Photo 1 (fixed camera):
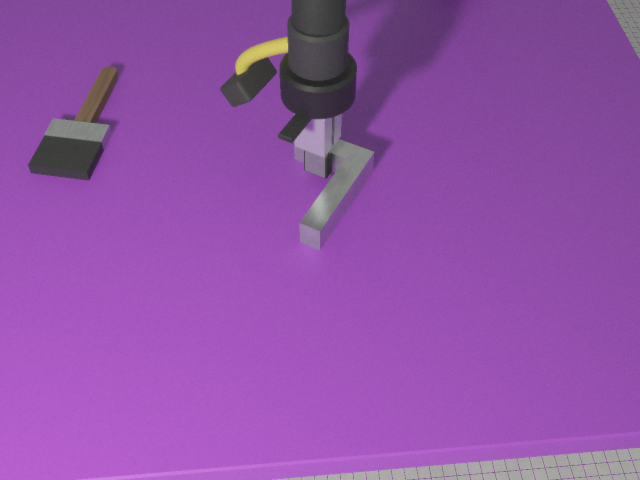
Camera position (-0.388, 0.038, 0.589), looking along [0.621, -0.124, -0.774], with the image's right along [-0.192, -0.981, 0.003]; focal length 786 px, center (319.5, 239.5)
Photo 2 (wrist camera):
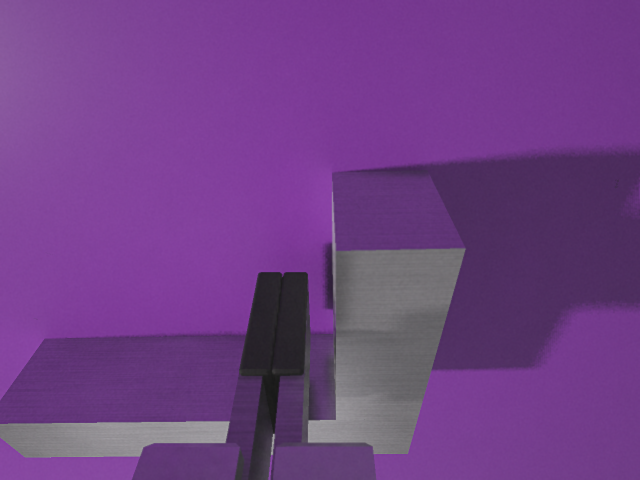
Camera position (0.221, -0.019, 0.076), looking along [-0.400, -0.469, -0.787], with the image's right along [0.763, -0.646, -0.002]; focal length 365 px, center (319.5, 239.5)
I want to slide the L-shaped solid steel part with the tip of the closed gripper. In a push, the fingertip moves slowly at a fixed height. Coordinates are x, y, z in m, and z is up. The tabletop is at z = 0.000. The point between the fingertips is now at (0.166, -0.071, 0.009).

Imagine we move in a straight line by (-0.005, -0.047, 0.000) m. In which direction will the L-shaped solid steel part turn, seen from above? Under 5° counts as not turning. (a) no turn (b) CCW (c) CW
c
